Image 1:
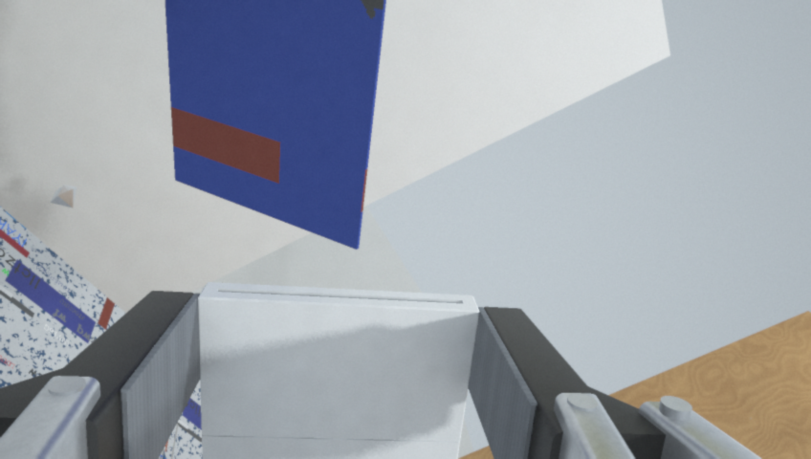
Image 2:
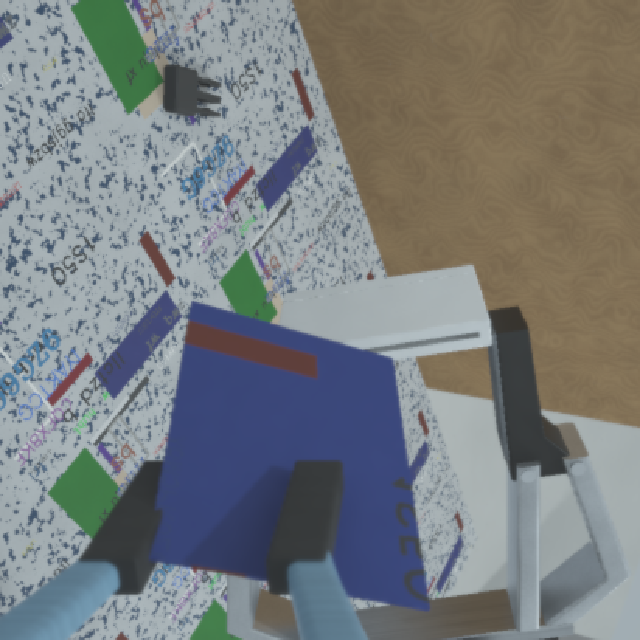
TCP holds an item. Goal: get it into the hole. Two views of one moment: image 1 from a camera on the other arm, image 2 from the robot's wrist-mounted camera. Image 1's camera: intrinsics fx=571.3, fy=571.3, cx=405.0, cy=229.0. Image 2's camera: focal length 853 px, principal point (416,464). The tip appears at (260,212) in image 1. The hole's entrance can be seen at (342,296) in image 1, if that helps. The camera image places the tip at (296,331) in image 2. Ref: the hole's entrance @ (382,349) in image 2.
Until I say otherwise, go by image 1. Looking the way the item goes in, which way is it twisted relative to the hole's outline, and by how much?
Clockwise, 30°
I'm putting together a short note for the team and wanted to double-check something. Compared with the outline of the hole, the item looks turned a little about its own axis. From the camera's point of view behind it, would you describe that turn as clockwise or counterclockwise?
Clockwise
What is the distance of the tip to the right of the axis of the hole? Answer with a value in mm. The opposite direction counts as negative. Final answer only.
-19
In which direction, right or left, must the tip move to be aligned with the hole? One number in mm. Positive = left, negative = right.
-19
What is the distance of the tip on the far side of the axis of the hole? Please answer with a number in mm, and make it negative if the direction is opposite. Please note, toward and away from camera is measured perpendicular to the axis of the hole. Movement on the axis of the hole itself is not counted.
17
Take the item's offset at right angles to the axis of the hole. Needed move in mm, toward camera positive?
17 mm
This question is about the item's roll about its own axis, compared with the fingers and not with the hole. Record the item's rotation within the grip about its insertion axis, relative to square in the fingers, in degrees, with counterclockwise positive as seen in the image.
-23°
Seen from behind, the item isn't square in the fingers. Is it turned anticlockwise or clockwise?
clockwise
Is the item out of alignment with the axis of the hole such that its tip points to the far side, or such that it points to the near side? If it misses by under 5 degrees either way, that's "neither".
Far side
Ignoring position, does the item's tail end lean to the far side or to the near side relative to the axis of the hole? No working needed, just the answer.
Near side
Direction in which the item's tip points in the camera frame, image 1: [-0.13, 0.88, 0.46]
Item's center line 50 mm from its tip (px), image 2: (295,458)
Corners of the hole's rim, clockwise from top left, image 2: (288,360), (477,331), (477,337), (289,366)
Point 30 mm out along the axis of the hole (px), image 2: (385,401)
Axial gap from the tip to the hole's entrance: 13 mm
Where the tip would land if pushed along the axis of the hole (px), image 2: (299,310)
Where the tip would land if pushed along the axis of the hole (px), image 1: (260,264)
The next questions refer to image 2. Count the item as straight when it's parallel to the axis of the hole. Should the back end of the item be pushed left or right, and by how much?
Left, 4°
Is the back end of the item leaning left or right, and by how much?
Right, 4°
